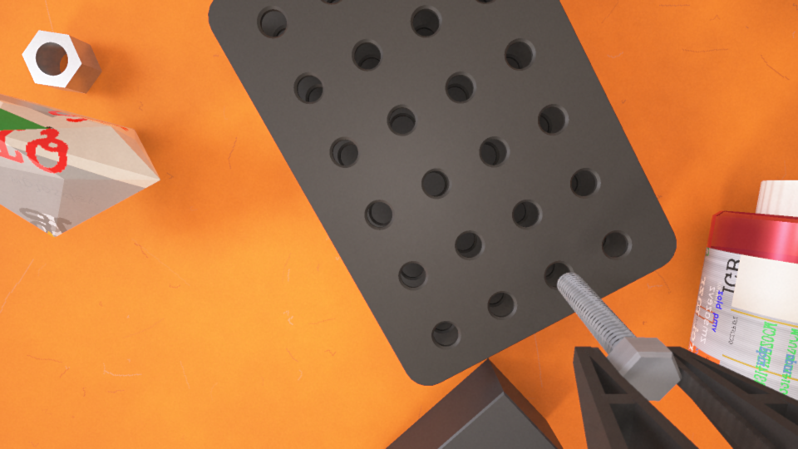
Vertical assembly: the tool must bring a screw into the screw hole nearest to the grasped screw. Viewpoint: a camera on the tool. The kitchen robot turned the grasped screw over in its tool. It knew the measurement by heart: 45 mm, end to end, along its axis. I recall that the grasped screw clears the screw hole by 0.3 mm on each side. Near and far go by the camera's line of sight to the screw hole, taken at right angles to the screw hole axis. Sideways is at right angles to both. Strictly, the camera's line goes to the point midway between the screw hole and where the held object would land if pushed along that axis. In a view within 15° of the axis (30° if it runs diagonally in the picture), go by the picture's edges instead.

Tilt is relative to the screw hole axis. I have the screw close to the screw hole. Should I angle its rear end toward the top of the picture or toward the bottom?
Top
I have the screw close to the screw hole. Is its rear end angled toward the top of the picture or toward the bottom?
Bottom
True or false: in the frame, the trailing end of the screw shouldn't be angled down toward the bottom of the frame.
True
